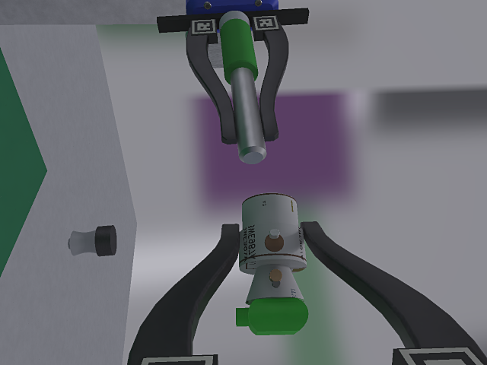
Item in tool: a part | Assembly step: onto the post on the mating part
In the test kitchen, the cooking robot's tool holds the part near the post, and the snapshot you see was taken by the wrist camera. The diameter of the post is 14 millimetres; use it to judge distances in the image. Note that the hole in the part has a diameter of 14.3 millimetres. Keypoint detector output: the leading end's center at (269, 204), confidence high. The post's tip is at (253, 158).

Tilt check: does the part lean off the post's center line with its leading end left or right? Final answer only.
right
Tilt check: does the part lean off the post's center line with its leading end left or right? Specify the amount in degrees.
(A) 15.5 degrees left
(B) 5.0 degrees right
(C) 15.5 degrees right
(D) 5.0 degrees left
B
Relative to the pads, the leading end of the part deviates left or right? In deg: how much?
0.4 degrees right
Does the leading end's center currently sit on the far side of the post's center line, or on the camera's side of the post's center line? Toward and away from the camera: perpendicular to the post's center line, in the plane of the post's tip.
far side
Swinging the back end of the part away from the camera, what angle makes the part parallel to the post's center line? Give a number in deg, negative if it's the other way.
-6.5
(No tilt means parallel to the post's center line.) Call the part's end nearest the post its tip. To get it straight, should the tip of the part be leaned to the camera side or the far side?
Lean it 6.5° to the far side.
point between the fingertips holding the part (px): (269, 226)
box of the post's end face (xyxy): [243, 151, 263, 164]
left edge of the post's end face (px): (243, 159)
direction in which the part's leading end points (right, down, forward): [-0.02, -0.89, 0.46]
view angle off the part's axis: 66.3 degrees
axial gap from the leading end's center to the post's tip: 25 mm
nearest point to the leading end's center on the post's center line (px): (259, 200)
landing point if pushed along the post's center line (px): (262, 162)
